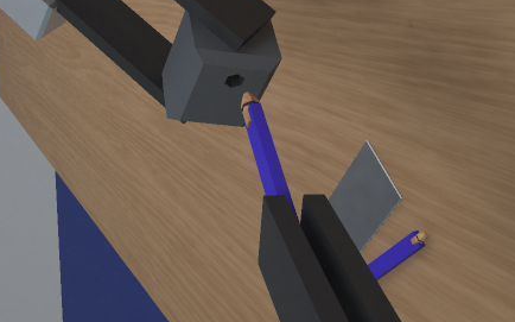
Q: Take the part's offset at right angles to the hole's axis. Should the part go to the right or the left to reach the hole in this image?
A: The left
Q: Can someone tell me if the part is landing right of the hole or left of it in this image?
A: It's landing right of it.
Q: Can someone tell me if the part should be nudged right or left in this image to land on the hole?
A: It should be nudged left.
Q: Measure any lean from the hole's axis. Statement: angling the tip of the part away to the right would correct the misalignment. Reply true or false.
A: true
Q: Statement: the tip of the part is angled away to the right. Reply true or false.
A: false
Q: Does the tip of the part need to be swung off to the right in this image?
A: Yes.
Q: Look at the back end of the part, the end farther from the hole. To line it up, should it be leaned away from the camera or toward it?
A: Toward it
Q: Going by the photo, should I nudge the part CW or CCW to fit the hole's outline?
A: Nudge it 10.8° CW.
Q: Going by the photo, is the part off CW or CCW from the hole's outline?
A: It's off 10.8° CCW.
